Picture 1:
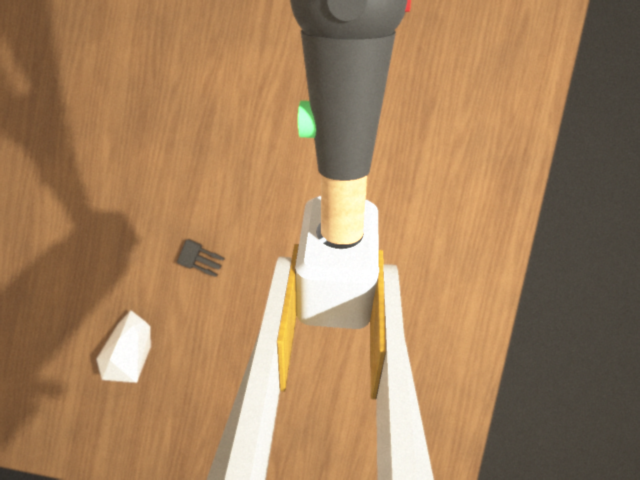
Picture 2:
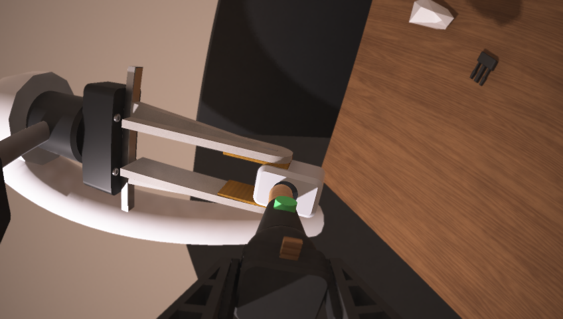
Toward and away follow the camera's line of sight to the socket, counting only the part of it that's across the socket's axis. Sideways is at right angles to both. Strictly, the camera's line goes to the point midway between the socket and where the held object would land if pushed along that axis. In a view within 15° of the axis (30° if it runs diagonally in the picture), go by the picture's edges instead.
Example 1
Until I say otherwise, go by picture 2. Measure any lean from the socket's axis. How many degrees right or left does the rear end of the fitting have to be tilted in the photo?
10° left.
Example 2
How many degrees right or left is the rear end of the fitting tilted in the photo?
10° right.
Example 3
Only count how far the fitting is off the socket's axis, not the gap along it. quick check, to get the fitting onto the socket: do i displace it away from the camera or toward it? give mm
toward the camera, 0.9 mm
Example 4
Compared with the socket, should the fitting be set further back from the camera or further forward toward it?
Further forward
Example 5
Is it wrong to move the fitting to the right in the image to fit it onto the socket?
No
